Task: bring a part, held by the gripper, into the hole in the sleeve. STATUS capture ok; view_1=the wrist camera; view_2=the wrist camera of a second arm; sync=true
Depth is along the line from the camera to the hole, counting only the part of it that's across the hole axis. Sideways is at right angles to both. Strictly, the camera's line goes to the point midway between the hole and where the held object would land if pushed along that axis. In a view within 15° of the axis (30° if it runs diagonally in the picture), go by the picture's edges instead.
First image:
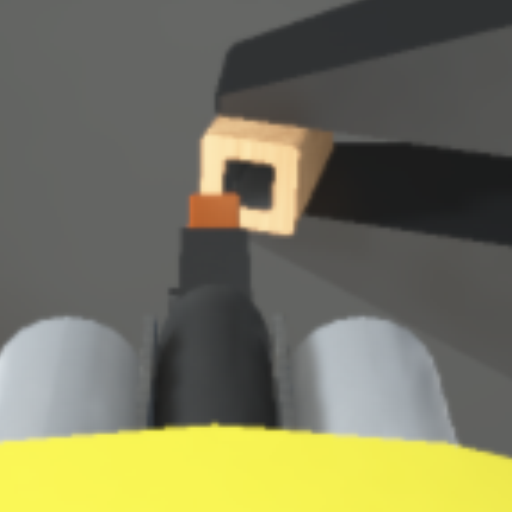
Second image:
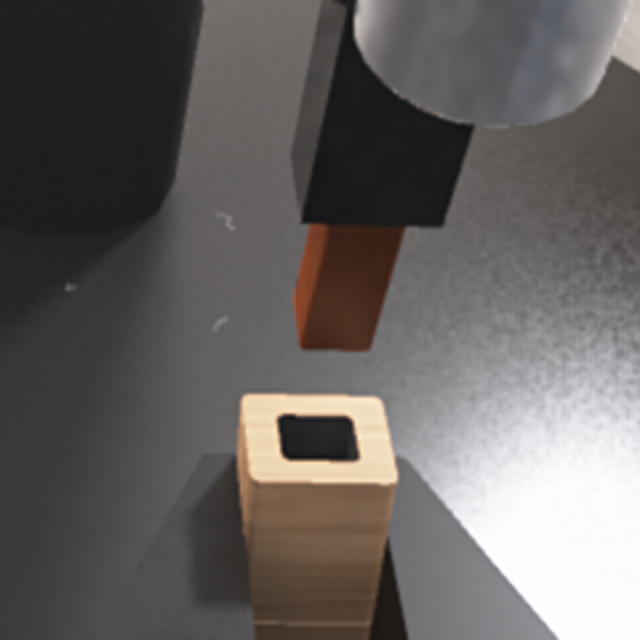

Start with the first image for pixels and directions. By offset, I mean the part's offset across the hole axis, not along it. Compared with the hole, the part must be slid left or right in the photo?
Right

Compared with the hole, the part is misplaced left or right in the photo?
Left

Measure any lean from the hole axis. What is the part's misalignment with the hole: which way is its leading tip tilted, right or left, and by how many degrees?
Left, 12 degrees

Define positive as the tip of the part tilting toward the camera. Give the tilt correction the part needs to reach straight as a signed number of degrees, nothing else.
8
